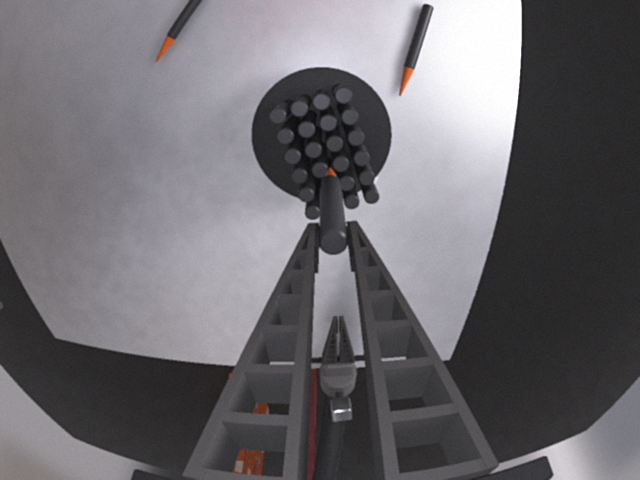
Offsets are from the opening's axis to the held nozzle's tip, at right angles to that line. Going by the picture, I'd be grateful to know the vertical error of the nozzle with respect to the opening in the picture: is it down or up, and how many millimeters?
Up, 17.4 mm
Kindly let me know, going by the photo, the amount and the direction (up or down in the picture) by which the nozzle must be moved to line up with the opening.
Down, 17.4 mm
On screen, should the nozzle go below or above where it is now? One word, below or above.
below
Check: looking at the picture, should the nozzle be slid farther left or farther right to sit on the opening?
Farther left
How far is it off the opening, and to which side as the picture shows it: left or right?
2.9 mm to the right
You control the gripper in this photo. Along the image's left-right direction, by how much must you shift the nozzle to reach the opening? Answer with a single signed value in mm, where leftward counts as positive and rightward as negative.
+2.9 mm
